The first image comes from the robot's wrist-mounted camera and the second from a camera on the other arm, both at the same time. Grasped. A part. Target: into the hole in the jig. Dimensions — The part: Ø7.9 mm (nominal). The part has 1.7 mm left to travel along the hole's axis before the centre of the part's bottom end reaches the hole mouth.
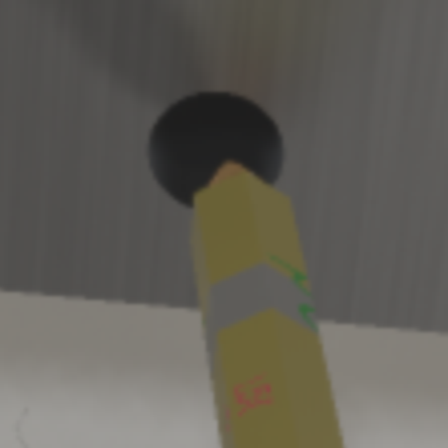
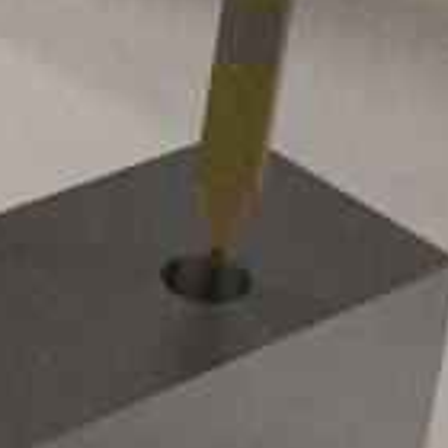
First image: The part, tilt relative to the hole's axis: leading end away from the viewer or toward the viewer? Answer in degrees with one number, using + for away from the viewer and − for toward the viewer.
+2.7

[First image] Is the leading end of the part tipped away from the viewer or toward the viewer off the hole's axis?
away

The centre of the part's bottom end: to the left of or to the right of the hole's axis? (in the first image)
right

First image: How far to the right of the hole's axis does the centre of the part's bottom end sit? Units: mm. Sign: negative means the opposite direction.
+1.1

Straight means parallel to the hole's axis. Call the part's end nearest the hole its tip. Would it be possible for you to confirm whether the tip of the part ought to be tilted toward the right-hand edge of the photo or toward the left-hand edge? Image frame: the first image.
It ought to be tilted toward the right-hand edge.

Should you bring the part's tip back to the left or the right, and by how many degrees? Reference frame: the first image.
The right, 6.1°
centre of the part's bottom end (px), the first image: [229, 164]
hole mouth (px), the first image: [215, 152]
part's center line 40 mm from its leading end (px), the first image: [276, 419]
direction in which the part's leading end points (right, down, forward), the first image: [-0.13, -0.43, 0.89]
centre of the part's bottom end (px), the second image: [215, 262]
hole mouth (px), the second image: [206, 278]
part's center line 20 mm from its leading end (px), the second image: [243, 95]
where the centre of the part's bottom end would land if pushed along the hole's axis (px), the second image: [213, 276]
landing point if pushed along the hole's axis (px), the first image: [230, 154]

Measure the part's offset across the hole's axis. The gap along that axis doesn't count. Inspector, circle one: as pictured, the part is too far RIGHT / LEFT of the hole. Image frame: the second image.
Right

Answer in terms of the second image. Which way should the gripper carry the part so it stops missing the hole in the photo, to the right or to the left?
It should carry it to the left.
